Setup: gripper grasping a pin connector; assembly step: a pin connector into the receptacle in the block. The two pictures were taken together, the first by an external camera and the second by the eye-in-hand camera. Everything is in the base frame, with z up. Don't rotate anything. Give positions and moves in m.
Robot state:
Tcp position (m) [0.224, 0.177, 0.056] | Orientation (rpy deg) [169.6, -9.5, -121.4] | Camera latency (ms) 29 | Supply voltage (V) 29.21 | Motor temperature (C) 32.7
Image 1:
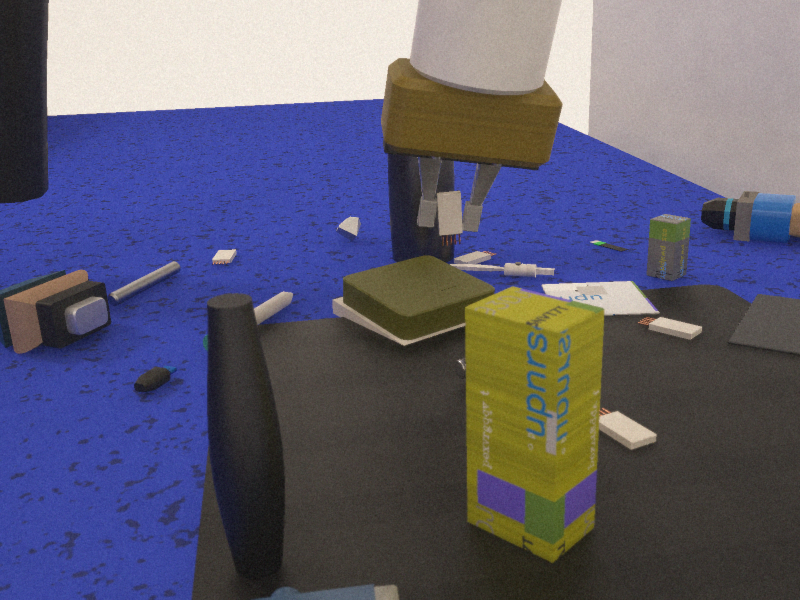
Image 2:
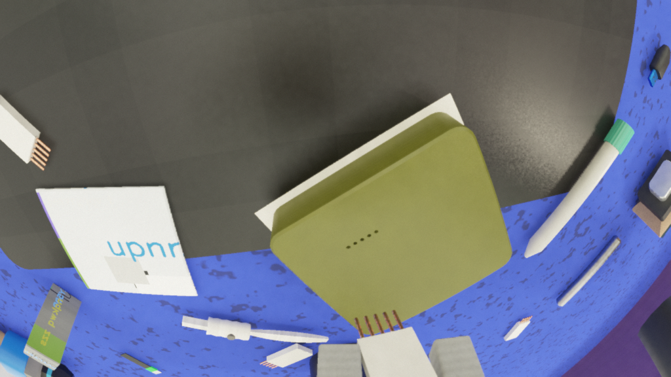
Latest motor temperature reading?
32.7 C
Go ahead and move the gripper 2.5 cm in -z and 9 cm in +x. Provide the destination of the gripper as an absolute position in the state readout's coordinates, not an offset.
[0.314, 0.177, 0.031]
